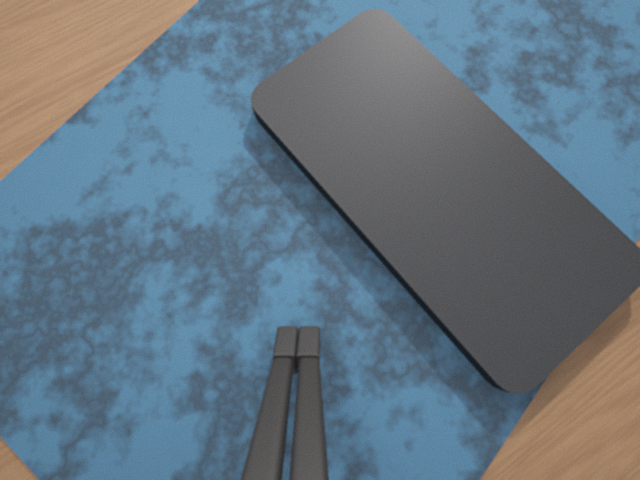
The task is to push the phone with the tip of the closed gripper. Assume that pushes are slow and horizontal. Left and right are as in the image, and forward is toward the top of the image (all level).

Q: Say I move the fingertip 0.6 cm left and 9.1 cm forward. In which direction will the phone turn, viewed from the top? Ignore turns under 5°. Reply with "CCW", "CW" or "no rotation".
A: CW

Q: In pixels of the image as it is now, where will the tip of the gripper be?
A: (288, 116)

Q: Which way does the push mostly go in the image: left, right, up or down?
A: up
